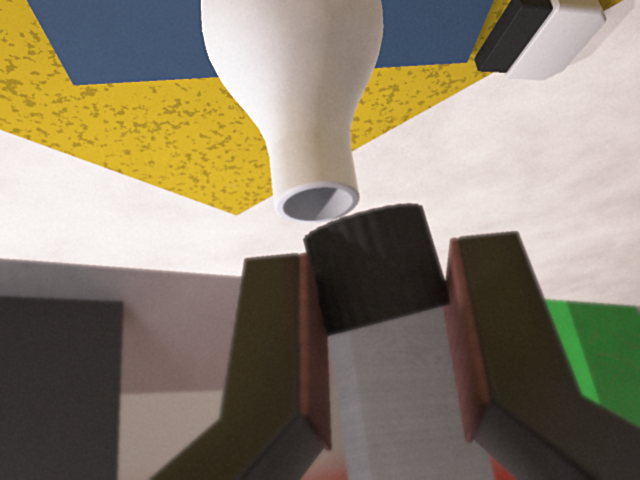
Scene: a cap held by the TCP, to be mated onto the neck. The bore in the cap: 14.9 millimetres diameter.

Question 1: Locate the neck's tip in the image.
(317, 205)

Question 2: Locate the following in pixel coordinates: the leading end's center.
(362, 224)

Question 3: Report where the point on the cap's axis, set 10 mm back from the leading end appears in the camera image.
(378, 283)

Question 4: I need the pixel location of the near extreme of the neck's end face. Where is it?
(312, 184)

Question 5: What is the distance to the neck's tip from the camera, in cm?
8.7 cm

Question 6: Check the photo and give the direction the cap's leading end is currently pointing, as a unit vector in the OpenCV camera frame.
[-0.25, -0.95, 0.19]

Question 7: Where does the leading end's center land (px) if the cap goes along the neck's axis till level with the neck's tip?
(359, 203)

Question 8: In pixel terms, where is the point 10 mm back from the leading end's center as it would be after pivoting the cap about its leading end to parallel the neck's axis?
(372, 281)

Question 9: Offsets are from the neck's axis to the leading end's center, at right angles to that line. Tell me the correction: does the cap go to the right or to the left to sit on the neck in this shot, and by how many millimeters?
To the left, 6.9 millimeters

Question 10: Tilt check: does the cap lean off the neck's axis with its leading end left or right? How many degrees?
6° left

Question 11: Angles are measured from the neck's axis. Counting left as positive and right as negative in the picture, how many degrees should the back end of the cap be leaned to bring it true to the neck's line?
6°

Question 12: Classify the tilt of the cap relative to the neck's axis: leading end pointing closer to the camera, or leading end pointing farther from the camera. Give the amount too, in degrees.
14° closer

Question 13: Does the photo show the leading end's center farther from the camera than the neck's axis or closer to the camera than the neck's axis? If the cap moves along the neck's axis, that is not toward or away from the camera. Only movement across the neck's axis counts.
Farther
